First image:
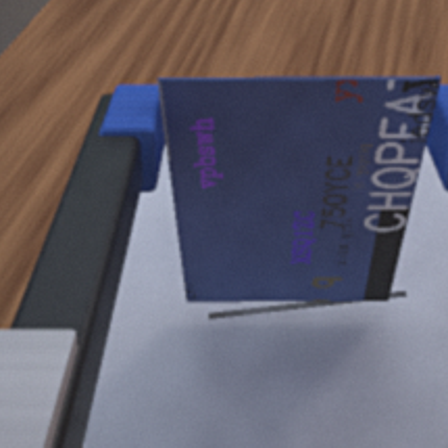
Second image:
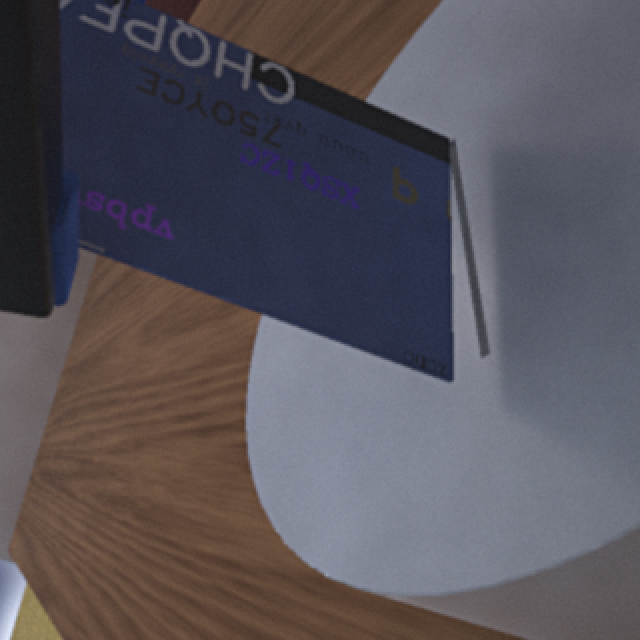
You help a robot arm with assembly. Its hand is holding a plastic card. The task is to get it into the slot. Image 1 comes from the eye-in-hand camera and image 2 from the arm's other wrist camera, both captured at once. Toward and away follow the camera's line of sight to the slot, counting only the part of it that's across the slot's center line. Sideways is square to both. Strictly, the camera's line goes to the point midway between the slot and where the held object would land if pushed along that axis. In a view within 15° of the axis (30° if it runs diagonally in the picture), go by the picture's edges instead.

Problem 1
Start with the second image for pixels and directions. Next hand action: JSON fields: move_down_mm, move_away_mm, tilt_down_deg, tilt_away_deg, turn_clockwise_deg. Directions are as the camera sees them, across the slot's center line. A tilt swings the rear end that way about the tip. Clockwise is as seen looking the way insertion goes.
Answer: {"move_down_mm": -3.0, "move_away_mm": 5.2, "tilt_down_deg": 0, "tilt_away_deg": 0, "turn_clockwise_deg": -6}

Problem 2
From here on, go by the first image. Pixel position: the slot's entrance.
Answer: x=308, y=304

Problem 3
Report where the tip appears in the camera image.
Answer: x=287, y=300

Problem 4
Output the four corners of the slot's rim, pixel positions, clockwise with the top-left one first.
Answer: x=210, y=312, x=403, y=290, x=405, y=296, x=210, y=319

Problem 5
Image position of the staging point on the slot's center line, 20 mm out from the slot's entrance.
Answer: x=312, y=266

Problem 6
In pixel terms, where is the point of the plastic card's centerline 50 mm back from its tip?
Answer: x=293, y=189

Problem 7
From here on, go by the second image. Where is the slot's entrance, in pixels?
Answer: x=466, y=237

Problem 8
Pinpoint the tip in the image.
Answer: x=450, y=251

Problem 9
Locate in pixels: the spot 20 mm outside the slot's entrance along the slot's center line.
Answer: x=373, y=198

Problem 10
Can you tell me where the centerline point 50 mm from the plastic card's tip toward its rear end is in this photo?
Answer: x=197, y=148

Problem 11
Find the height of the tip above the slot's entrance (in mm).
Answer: 4.6 mm

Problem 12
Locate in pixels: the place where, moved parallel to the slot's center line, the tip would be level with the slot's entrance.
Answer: x=472, y=259

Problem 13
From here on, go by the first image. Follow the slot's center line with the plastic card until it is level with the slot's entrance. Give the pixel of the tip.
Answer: x=286, y=308

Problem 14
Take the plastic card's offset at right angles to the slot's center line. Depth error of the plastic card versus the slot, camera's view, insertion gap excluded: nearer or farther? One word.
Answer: nearer

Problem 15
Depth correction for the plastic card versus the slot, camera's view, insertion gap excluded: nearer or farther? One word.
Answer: farther

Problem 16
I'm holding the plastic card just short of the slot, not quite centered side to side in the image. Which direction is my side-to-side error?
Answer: Leftward.
